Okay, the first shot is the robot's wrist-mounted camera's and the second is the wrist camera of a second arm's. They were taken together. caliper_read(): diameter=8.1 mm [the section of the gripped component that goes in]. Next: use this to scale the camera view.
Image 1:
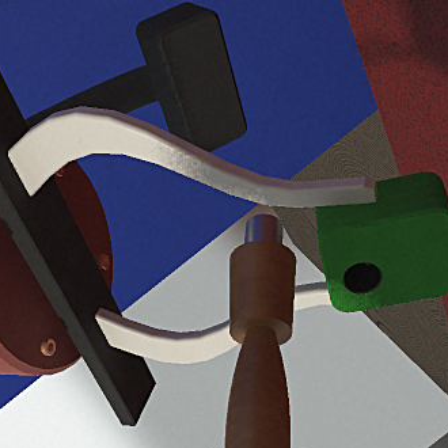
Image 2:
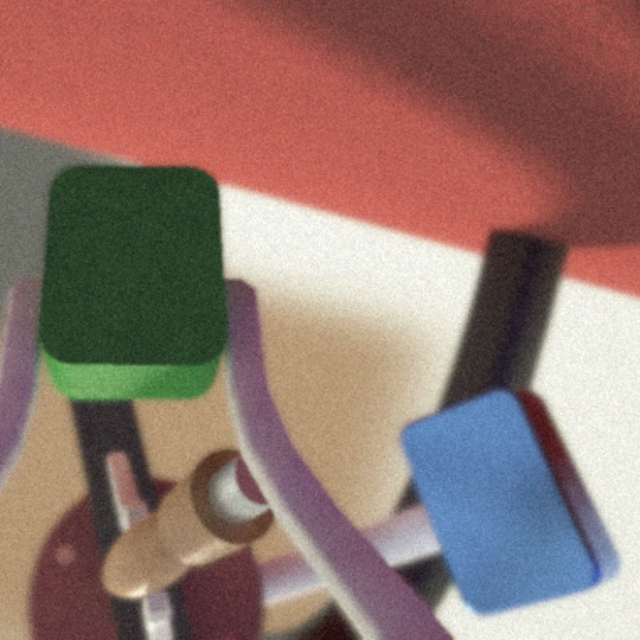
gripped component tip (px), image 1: x=264, y=225
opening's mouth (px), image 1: x=362, y=278
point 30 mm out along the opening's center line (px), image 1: x=377, y=370
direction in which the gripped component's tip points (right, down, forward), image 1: [0.03, -0.88, 0.47]
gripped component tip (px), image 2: x=260, y=476
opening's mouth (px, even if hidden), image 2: x=118, y=345
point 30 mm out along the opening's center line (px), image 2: x=120, y=402
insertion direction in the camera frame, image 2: [0.01, -0.51, -0.86]
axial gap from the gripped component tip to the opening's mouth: 1.3 mm
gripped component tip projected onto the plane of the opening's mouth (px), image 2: x=261, y=474
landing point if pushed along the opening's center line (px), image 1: x=264, y=222
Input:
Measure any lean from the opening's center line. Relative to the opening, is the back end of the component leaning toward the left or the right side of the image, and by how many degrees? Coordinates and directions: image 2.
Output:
Toward the left side, 15 degrees
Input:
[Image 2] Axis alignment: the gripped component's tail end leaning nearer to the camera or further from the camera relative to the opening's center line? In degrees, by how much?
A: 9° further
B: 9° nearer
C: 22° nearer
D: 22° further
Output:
B
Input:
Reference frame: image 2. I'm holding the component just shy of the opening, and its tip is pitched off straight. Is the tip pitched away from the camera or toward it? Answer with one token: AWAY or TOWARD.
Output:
AWAY
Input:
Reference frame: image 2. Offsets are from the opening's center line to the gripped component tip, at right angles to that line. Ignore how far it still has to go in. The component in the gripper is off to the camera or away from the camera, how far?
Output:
To the camera, 13.6 mm.
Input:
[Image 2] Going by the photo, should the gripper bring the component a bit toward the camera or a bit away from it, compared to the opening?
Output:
A bit away from the camera, 13.6 mm.
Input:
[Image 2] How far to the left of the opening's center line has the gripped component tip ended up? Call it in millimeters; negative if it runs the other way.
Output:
-23.7
